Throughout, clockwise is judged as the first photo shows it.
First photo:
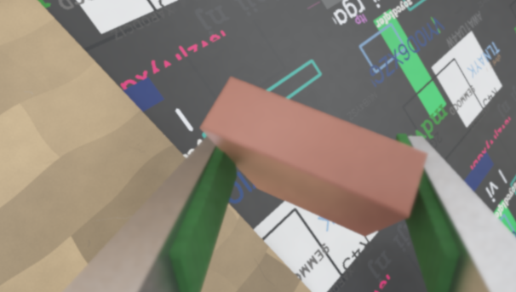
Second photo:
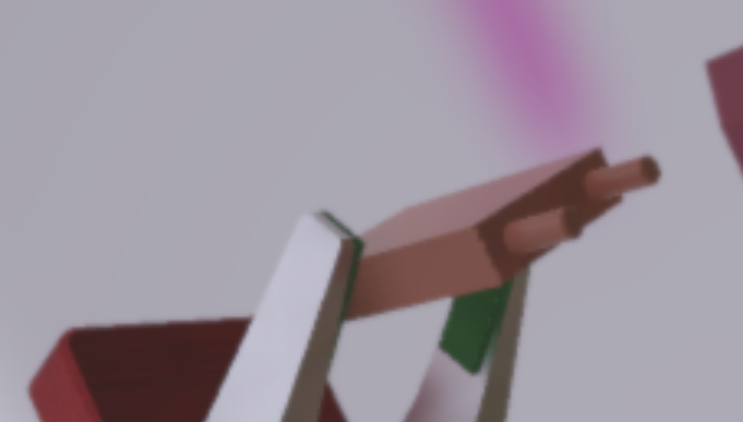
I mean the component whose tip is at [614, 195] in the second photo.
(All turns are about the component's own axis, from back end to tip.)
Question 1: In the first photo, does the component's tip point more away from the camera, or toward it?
away

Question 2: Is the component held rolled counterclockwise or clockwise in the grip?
clockwise

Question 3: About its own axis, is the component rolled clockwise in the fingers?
yes

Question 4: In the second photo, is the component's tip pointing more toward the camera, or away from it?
toward
